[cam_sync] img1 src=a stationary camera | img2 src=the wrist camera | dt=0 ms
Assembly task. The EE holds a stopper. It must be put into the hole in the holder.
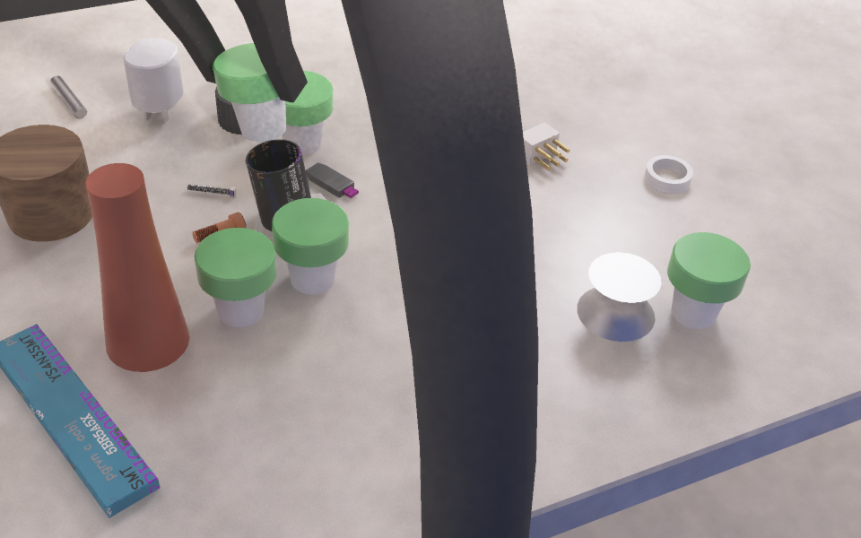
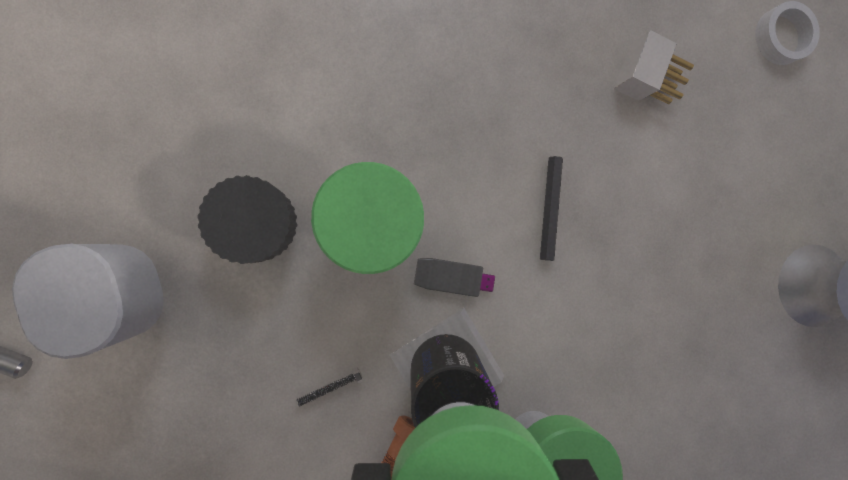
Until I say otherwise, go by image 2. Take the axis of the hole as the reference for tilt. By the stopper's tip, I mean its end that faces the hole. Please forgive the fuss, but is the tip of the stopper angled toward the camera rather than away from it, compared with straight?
No

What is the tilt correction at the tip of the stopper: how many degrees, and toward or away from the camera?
5° toward the camera
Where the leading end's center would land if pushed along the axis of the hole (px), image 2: [454, 415]
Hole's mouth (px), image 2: [455, 409]
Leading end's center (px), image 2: [460, 441]

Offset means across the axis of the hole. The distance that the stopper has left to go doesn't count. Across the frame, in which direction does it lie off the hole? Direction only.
left

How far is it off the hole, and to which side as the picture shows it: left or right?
0.7 mm to the left
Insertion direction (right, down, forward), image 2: [-0.03, -0.05, 1.00]
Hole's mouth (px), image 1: [273, 155]
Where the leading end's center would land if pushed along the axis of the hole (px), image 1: [270, 157]
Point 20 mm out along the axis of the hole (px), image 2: [461, 434]
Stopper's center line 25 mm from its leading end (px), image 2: [468, 477]
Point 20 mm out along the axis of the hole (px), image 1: [266, 128]
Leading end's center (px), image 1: [264, 129]
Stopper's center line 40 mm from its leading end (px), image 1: [252, 67]

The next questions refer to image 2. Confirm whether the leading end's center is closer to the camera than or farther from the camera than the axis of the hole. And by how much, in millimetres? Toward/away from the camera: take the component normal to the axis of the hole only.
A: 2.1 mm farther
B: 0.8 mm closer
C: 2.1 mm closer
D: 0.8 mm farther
A

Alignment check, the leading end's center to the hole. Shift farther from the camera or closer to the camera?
Closer

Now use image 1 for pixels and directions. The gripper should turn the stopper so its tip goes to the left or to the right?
So the tip goes to the right.

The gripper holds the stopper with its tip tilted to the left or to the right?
The tip is tilted to the left.
